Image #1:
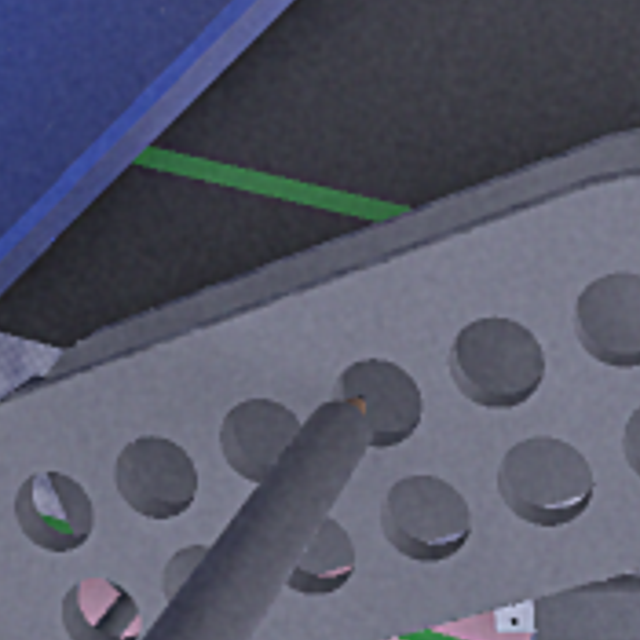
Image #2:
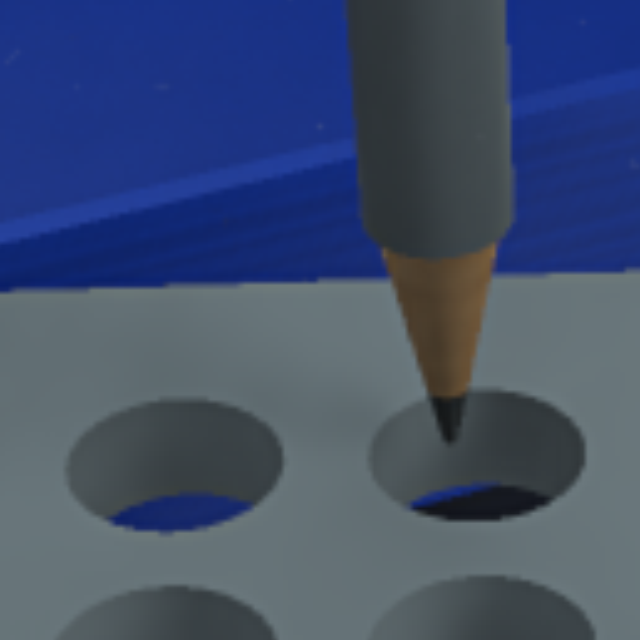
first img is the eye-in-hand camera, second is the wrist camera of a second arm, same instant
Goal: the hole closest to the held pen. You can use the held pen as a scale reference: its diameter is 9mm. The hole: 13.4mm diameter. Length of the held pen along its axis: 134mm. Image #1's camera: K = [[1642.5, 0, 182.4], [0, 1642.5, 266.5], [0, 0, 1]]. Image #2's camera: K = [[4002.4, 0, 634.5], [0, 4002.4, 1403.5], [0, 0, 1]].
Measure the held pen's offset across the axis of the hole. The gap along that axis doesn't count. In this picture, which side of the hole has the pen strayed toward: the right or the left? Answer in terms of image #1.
It has strayed toward the left.
